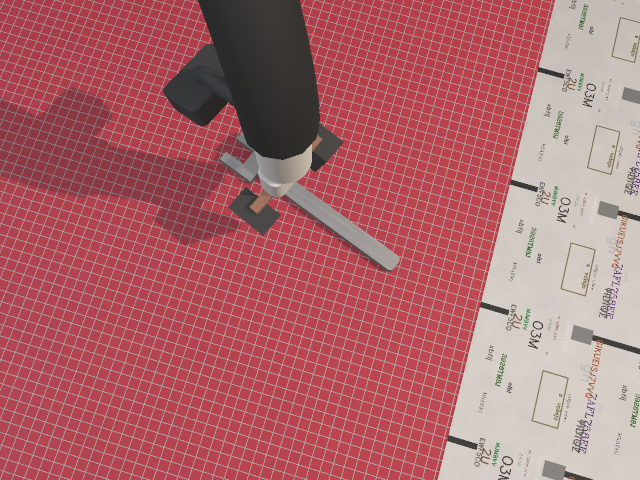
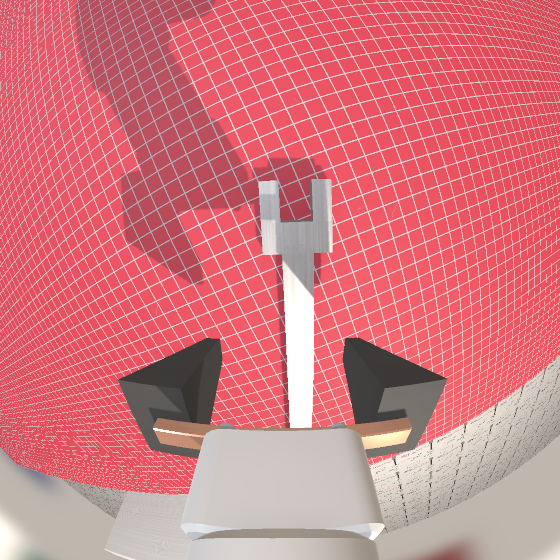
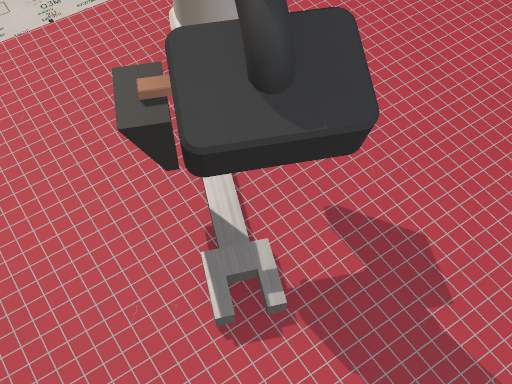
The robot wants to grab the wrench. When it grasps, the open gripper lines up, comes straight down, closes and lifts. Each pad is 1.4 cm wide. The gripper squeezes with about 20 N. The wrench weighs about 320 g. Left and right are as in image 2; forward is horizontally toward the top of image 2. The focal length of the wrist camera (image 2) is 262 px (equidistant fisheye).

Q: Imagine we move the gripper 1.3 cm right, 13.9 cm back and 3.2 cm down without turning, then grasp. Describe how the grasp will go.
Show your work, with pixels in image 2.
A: Open fingertips: (261, 451) and (329, 450)
Their height above the table: 0.5 cm
Way in: clear.
Between the pads: nothing. They close 0.9 cm to the side of it.
Answer: The fingers miss it, and close on air.

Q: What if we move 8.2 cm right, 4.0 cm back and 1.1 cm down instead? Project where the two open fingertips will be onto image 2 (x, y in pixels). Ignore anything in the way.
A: (360, 390) and (442, 379)

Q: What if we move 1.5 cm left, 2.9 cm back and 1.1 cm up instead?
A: (197, 400) and (313, 404)

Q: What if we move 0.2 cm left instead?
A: (218, 349) and (340, 349)

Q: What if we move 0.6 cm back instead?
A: (222, 358) and (342, 358)

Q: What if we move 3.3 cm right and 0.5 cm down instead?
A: (284, 345) and (397, 340)
